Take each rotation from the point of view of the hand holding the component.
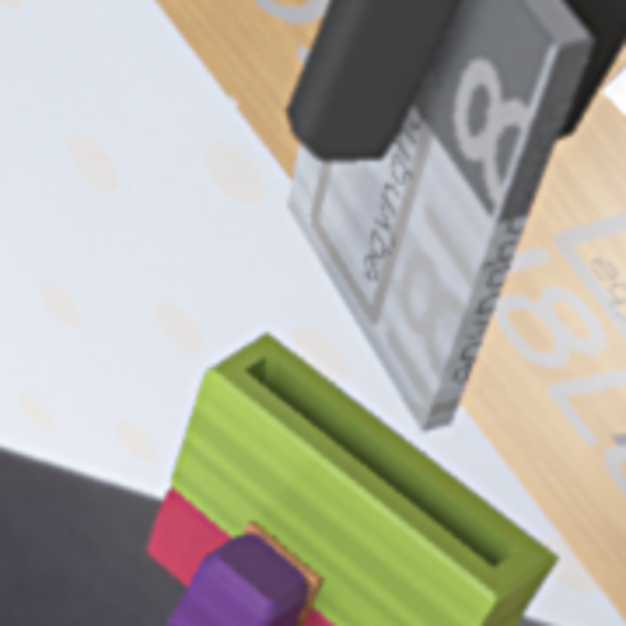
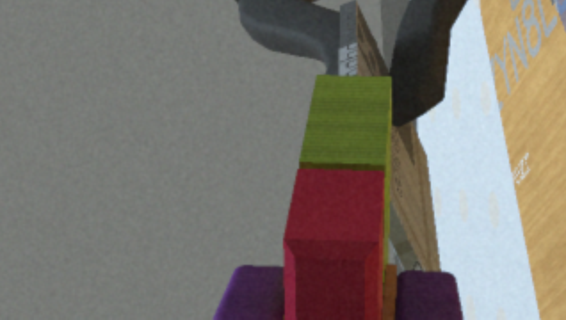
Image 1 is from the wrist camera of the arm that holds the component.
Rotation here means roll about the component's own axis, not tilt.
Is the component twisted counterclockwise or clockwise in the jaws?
Counterclockwise
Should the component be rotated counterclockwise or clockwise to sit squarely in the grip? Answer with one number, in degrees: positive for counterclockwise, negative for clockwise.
-11
